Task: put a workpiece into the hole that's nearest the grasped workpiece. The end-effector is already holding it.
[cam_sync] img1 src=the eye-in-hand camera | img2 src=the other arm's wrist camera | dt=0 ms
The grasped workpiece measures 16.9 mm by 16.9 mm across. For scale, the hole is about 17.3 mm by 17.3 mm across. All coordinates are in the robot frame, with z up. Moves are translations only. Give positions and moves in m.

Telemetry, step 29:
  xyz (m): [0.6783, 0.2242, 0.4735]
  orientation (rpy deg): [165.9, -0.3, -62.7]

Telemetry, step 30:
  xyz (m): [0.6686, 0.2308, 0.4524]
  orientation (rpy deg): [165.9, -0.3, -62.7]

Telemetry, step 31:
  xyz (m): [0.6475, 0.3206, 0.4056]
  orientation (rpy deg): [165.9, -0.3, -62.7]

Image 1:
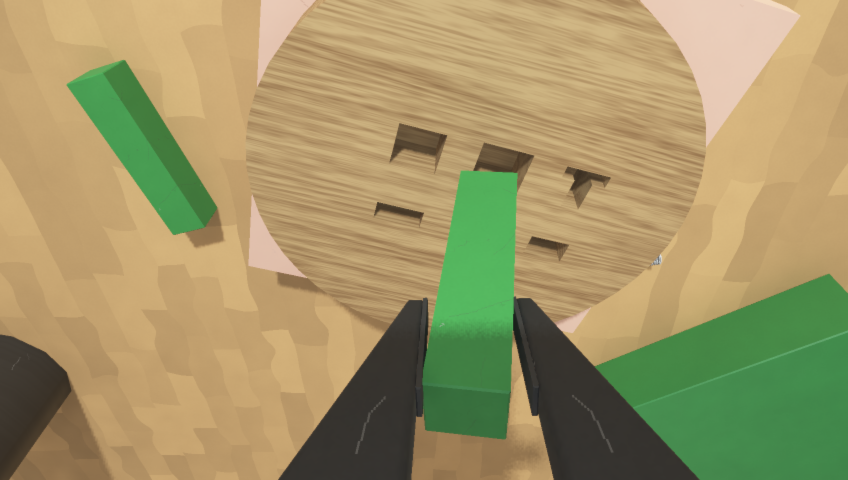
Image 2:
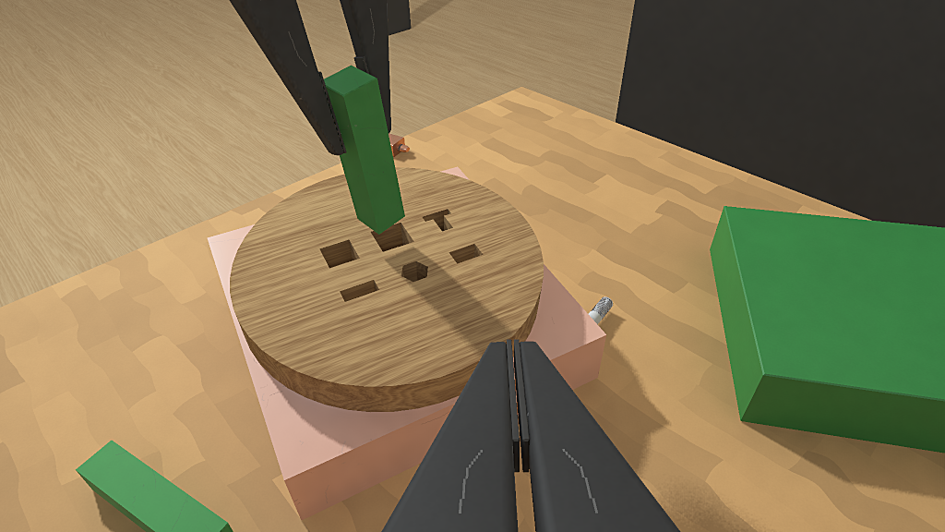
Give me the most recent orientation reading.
[165.9, -0.3, -62.7]
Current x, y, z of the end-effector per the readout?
[0.6475, 0.3206, 0.4056]
